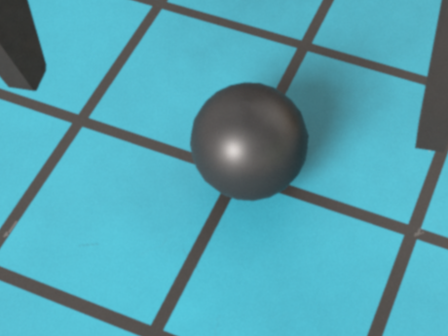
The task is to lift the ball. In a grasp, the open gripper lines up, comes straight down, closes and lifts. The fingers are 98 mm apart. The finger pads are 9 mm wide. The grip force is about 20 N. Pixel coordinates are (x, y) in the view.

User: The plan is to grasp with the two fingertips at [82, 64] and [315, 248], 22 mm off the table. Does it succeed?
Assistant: No.
